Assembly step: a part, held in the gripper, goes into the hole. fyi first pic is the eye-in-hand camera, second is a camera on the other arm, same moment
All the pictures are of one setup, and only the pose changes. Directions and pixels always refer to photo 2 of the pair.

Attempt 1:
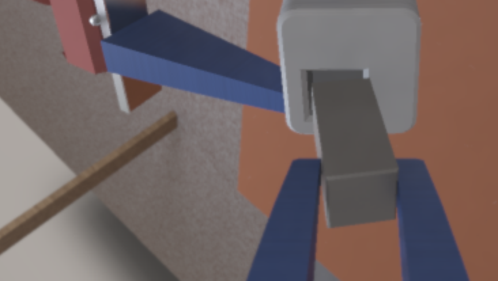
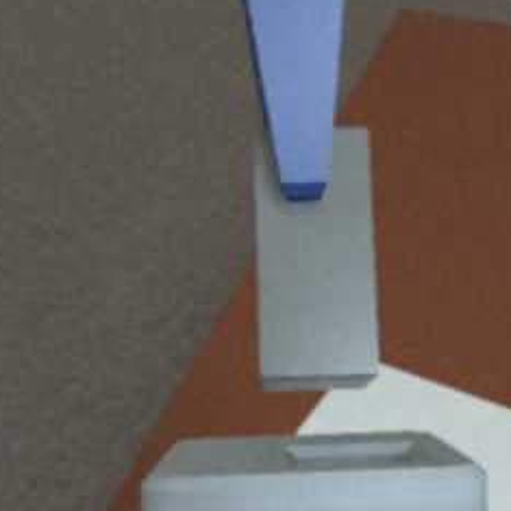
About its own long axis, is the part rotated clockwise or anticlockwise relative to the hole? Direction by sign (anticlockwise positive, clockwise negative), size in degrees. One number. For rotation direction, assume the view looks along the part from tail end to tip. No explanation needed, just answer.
-1

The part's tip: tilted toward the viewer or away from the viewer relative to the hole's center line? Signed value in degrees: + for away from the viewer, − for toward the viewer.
-9

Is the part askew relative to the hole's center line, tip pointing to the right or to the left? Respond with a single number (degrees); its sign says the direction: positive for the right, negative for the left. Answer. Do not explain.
0

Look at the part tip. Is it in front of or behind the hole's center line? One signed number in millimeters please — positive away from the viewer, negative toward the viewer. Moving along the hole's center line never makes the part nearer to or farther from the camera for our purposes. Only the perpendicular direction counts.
1.6
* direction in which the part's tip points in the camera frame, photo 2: [0.03, 0.99, -0.13]
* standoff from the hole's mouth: 9.8 mm

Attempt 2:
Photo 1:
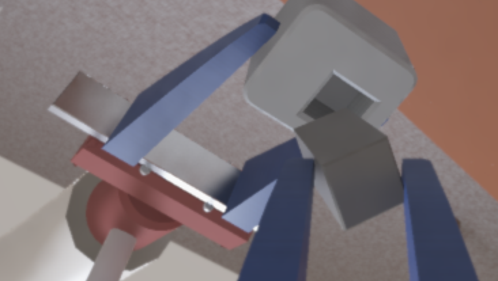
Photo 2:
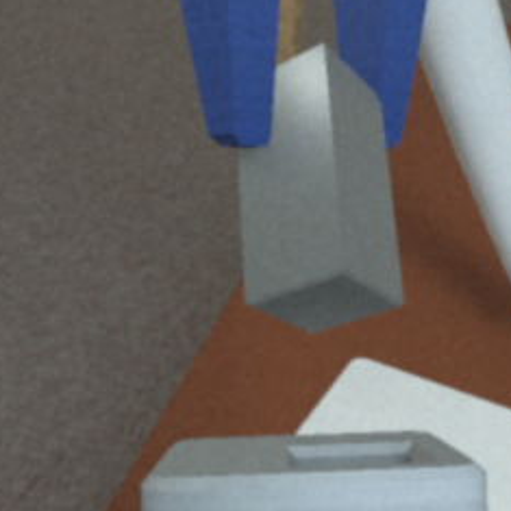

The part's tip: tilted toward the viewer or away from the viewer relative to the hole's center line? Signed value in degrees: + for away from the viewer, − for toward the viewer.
-21

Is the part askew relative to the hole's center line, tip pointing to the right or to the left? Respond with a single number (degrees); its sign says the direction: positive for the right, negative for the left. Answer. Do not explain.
3

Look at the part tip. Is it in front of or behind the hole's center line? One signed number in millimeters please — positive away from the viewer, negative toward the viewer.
-2.5
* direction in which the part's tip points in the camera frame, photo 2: [0.07, 0.94, -0.32]
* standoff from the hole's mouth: 21.0 mm
